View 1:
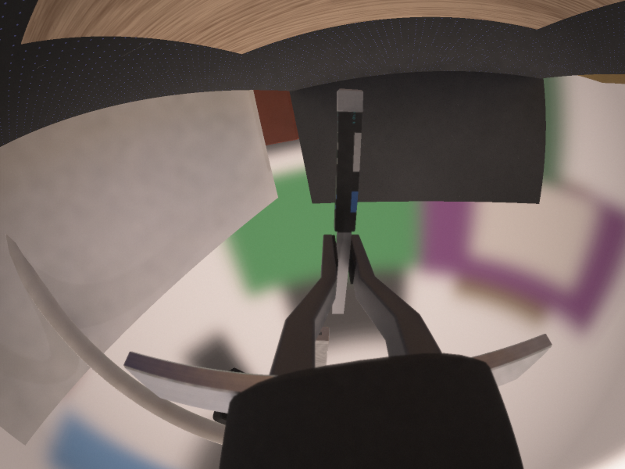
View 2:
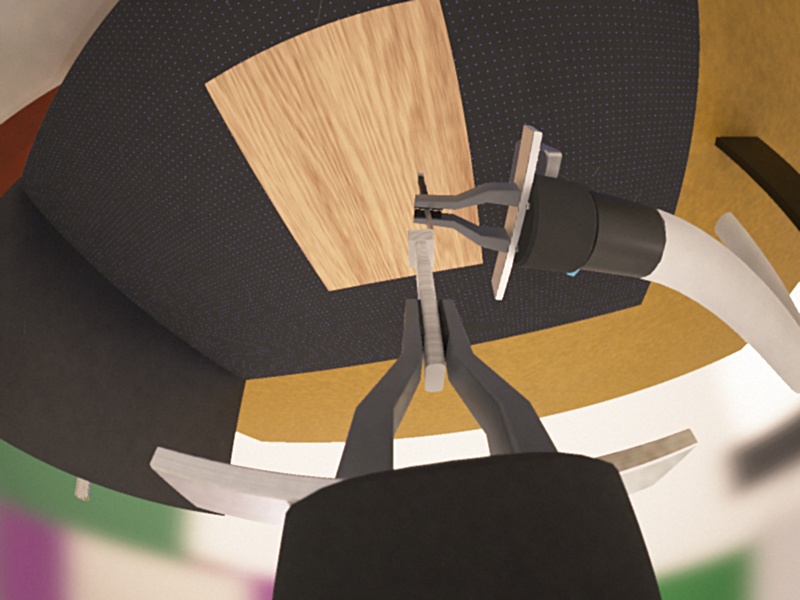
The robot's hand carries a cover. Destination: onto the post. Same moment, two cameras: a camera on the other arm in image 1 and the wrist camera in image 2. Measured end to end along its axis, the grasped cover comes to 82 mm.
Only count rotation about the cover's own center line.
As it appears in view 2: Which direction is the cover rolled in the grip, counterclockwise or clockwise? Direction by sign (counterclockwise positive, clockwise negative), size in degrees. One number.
+4
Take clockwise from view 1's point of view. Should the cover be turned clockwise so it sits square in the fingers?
no
